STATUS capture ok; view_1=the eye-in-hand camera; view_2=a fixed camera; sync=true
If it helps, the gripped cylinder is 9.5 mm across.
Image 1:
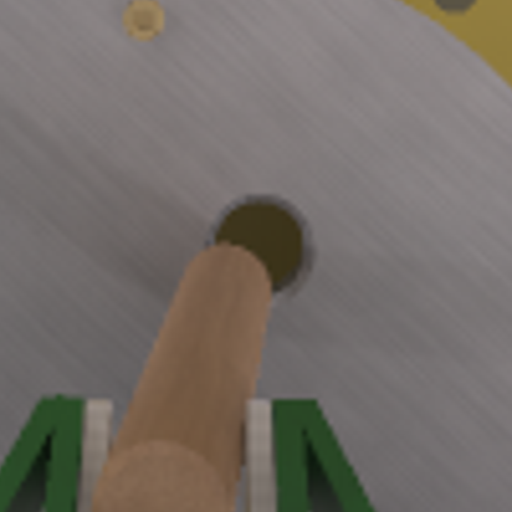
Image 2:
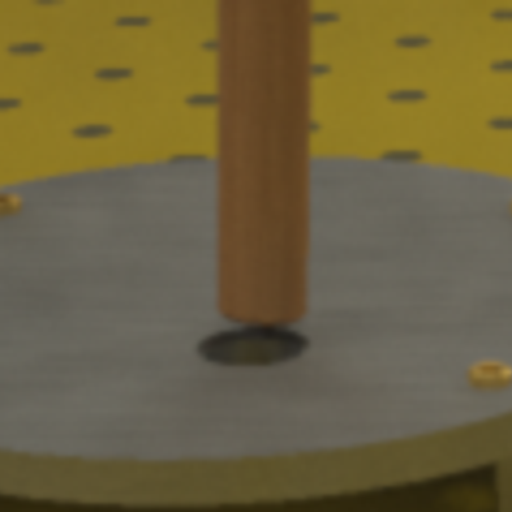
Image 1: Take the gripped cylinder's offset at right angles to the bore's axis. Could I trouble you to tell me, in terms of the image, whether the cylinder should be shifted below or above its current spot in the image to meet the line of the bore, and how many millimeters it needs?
Above, 3.5 mm

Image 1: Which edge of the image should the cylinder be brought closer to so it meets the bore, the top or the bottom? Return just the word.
top

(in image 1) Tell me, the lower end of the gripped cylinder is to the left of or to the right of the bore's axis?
Left

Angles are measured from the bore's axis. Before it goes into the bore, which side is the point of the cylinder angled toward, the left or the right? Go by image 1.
It's angled toward the right.

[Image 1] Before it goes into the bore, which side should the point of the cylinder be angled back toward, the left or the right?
It should be angled back toward the left.
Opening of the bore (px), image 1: [260, 250]
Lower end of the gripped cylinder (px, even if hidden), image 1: [226, 288]
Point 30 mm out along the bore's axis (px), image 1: [279, 337]
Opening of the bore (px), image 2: [252, 346]
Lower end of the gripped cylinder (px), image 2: [262, 315]
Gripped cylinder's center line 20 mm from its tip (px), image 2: [264, 123]
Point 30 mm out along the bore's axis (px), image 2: [229, 58]
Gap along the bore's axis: 1.6 mm
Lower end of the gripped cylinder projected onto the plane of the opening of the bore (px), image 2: [263, 330]
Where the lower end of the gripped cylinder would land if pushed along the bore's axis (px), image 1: [226, 284]

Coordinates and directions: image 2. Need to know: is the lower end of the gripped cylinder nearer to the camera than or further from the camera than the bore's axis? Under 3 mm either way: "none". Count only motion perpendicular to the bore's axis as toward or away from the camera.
Further
